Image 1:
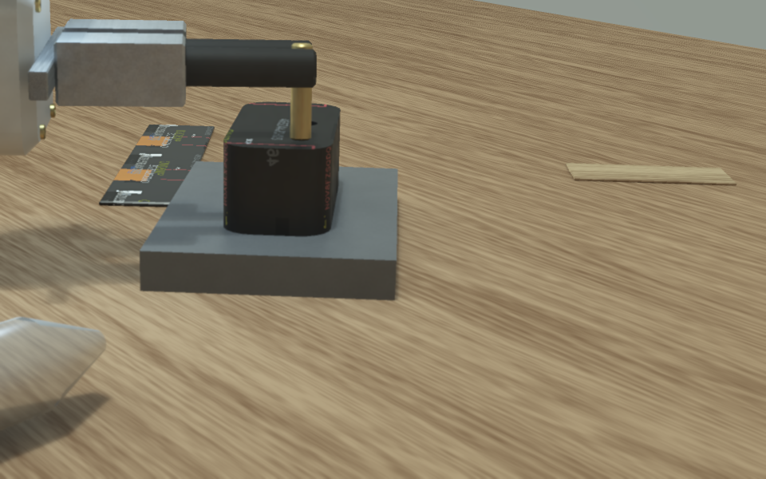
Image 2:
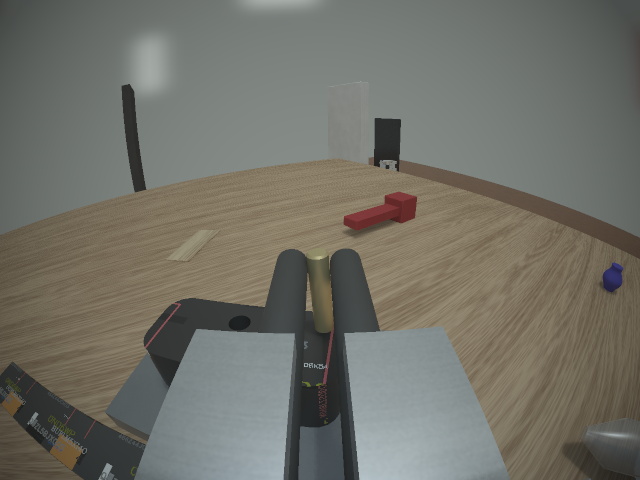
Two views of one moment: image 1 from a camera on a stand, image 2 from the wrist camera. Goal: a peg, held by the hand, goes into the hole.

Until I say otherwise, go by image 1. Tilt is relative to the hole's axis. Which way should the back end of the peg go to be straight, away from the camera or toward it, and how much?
Toward the camera, 4 degrees.
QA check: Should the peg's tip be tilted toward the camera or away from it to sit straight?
The tip should be tilted 4° away from the camera.
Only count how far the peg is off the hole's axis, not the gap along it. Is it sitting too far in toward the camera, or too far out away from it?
Too far in toward the camera
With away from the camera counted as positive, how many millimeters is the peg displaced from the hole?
-36 mm
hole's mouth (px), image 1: [304, 123]
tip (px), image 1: [300, 139]
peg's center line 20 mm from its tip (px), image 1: [301, 82]
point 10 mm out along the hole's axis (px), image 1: [305, 97]
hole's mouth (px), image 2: [239, 322]
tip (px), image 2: [324, 327]
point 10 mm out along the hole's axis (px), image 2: [235, 304]
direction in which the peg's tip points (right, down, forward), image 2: [0.08, 0.90, 0.42]
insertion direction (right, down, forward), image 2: [0.02, 0.91, 0.42]
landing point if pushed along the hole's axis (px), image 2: [324, 330]
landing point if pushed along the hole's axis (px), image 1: [300, 143]
